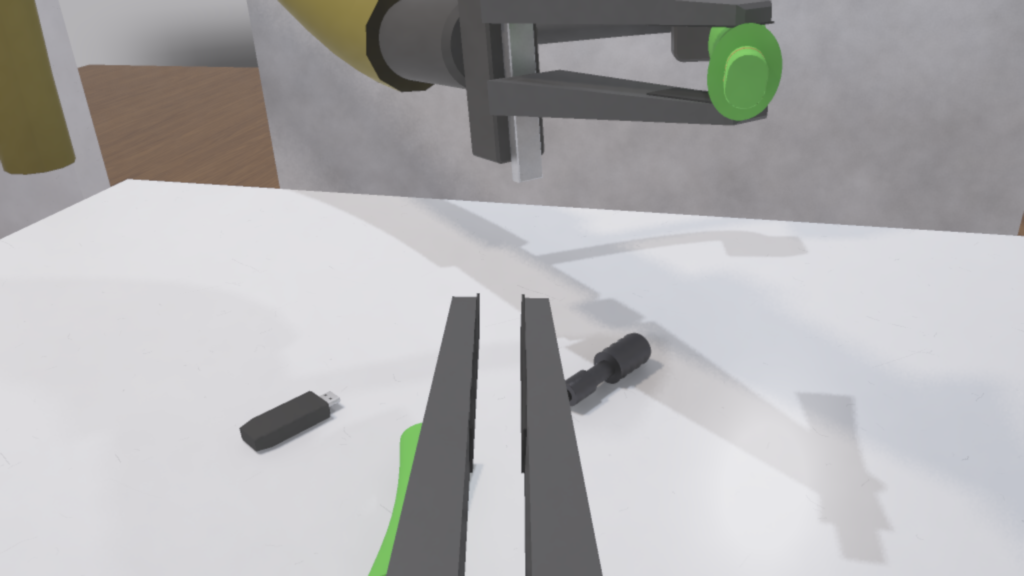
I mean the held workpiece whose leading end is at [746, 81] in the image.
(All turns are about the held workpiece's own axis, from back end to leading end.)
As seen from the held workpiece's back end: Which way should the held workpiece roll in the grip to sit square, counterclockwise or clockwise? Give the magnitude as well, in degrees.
8° clockwise
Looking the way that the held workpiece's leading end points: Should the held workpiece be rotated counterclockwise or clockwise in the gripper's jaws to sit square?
Clockwise
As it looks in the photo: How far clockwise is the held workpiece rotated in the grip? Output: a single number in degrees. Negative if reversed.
+8
